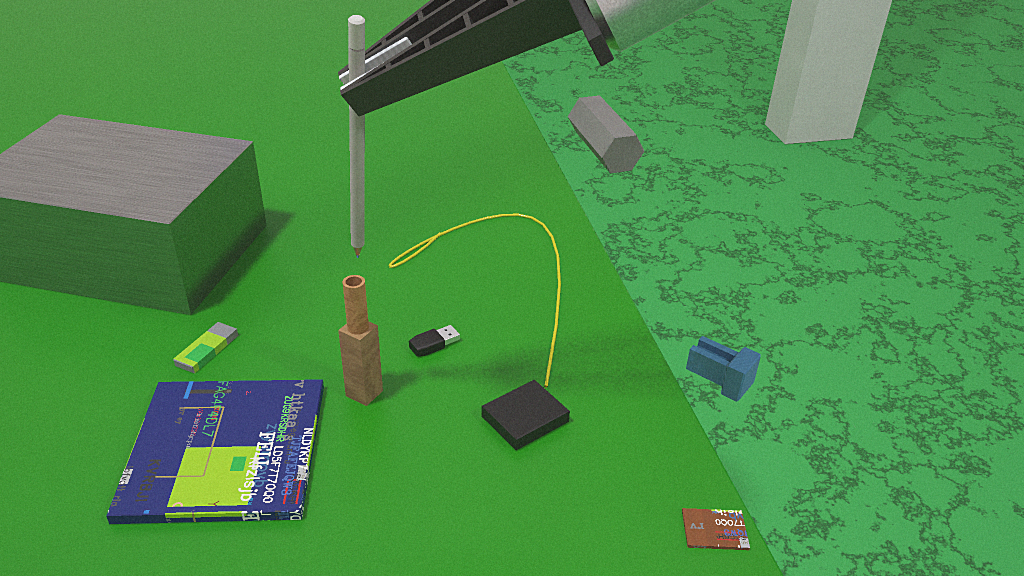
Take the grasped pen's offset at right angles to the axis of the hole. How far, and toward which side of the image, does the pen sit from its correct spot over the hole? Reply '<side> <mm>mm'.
right 3.4mm

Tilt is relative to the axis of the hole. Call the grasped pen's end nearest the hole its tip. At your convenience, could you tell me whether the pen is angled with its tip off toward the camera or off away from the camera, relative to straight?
Away

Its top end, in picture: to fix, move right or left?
left

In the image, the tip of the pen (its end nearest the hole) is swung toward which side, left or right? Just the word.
left

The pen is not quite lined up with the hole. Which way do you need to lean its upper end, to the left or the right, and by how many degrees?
To the left, 3°
